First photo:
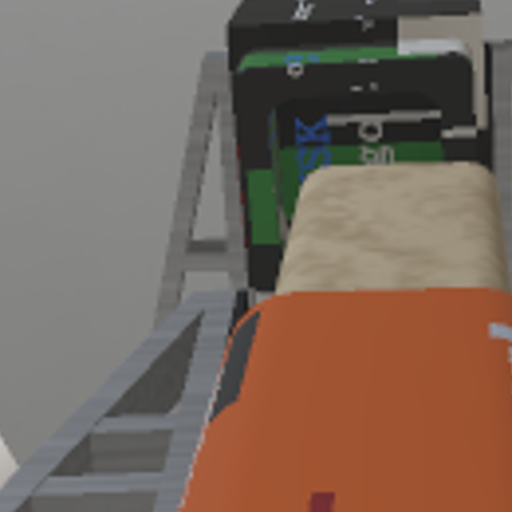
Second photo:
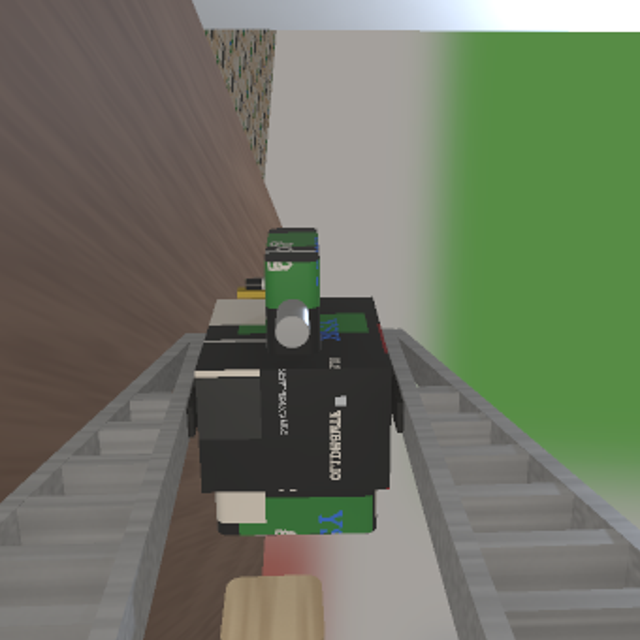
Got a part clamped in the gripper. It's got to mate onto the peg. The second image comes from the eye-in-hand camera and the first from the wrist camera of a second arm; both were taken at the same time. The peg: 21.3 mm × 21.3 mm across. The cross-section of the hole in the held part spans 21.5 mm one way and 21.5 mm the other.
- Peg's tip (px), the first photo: (401, 257)
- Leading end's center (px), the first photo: (358, 178)
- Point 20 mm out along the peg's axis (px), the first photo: (404, 198)
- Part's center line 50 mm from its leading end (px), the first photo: (370, 88)
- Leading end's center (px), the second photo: (297, 489)
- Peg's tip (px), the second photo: (273, 608)
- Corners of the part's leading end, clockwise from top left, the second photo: (230, 452), (365, 450), (377, 534), (216, 537)
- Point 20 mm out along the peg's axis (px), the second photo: (270, 526)
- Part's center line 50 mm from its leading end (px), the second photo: (292, 253)
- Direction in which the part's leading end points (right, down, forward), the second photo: [0.01, 0.96, 0.29]
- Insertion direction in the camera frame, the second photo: [0.02, 0.97, 0.26]
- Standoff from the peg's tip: 28 mm
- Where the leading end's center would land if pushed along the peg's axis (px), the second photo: (300, 607)
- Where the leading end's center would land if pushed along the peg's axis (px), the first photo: (347, 259)
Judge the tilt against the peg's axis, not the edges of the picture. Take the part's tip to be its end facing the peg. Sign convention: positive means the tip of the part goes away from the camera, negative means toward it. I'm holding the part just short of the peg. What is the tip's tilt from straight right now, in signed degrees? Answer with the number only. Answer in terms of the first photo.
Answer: -2
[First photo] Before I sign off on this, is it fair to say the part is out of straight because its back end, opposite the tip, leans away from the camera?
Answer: Yes
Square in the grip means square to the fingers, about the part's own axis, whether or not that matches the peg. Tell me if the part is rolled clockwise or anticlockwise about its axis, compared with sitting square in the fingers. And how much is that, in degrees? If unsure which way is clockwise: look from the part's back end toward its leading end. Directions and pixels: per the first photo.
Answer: Clockwise, 1 degree
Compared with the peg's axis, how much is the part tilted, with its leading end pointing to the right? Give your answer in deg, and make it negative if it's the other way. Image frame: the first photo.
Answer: 0
